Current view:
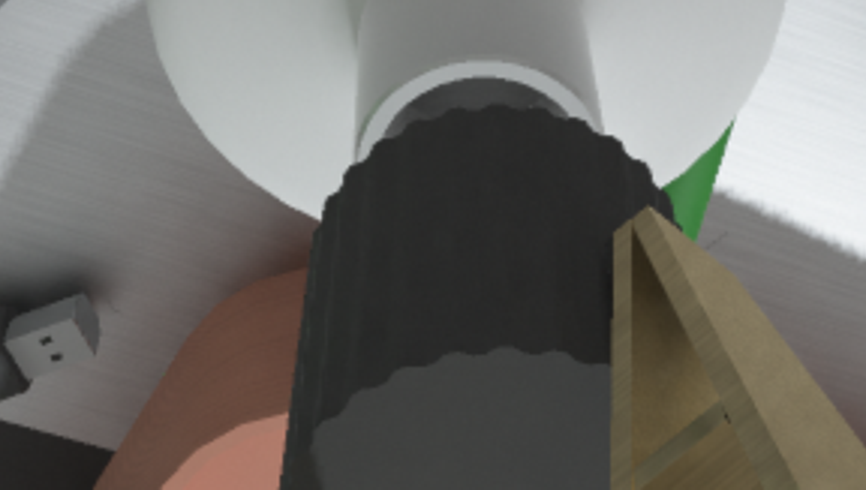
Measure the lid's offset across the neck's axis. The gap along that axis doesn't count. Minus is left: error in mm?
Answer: 0.8 mm

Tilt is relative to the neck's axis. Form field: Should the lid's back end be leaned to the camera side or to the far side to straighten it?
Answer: The back end should be leaned 3° to the far side.

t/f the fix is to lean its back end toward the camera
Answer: false
